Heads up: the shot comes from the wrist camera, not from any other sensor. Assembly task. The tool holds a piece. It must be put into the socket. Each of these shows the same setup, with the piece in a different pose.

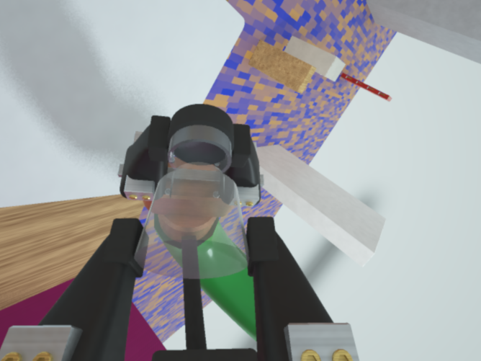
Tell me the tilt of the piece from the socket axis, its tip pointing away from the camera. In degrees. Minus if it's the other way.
0

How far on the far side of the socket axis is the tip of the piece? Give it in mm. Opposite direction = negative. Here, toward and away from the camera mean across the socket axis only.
0.0

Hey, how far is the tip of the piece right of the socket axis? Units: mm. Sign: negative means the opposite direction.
0.0
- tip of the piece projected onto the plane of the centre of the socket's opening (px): [199, 160]
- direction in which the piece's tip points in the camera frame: [-0.01, -0.78, 0.63]

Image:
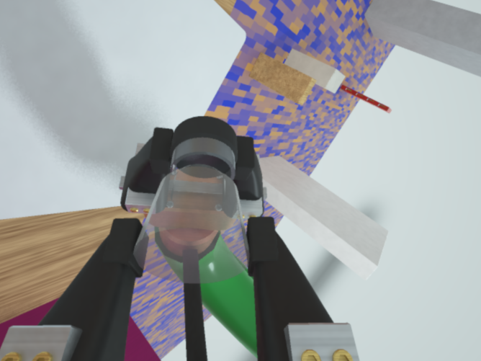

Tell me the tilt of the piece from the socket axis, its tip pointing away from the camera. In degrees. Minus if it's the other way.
5

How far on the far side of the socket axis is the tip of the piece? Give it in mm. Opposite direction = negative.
1.5

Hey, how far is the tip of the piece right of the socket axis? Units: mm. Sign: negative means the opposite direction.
-1.2
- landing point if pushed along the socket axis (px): [200, 175]
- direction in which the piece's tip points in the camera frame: [0.00, -0.69, 0.73]
